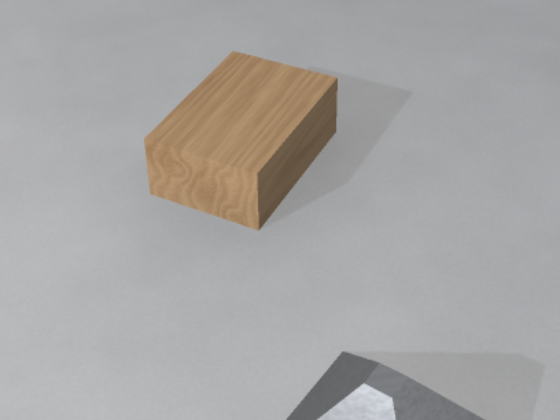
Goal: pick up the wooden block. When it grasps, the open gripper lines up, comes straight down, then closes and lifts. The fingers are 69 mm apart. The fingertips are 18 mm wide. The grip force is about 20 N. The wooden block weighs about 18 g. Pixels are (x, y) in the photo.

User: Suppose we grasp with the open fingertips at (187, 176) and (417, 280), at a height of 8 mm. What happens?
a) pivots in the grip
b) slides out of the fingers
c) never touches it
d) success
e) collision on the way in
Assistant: e
